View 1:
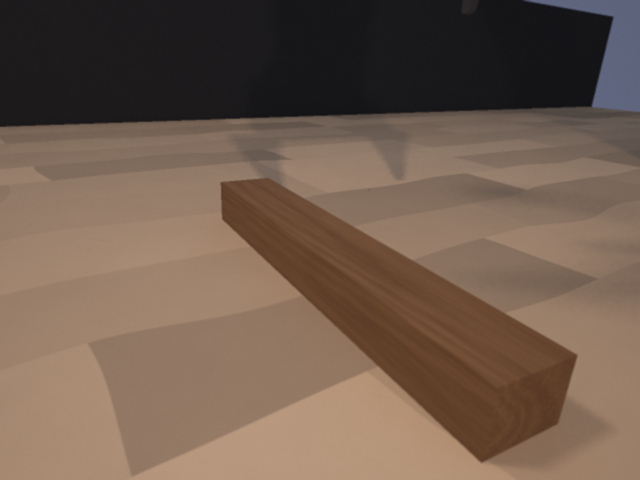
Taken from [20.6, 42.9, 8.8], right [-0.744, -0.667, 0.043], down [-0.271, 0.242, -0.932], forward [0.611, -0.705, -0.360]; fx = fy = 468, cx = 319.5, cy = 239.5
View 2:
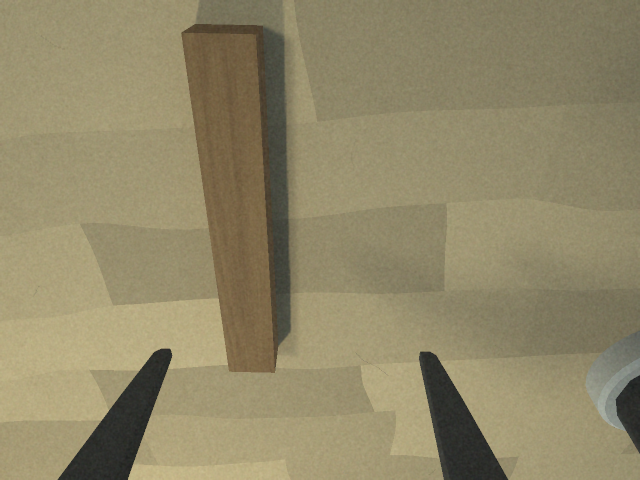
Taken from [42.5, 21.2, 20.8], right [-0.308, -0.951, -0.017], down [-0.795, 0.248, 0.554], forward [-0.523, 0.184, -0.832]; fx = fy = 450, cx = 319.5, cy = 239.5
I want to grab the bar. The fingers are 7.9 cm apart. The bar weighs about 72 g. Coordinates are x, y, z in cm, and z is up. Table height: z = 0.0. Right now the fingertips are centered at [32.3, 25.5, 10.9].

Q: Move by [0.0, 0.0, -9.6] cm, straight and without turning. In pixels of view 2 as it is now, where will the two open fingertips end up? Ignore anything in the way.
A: [227, 205] and [387, 206]

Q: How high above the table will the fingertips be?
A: 1.3 cm

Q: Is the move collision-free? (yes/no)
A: no
